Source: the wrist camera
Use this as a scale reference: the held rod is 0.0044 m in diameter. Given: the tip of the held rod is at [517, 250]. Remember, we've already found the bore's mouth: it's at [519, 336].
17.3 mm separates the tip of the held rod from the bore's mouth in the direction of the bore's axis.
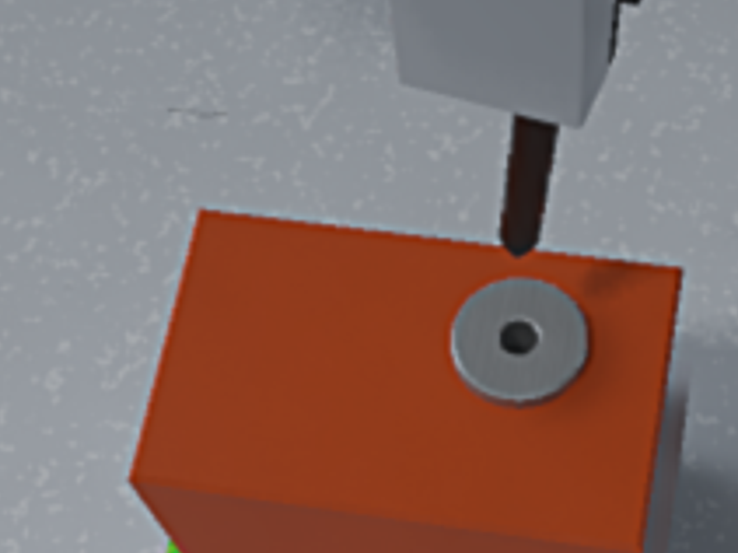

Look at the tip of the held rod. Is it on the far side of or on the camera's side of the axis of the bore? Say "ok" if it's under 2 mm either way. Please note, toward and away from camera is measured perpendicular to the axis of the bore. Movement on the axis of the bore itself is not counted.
ok

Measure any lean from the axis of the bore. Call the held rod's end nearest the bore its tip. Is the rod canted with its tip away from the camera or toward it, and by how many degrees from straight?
Tip away from the camera, 2°

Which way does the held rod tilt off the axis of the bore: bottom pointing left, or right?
left

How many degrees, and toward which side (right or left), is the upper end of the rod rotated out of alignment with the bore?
6° to the right

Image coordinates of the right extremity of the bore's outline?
[538, 335]

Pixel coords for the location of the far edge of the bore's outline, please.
[518, 319]

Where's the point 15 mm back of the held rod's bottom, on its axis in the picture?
[531, 156]

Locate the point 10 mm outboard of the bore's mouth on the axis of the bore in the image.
[517, 286]

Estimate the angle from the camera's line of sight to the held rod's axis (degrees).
34°

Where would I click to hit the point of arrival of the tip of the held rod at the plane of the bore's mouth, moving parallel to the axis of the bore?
[519, 339]

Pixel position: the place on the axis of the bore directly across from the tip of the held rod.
[516, 246]

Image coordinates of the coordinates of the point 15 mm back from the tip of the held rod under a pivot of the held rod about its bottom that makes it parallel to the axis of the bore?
[514, 151]
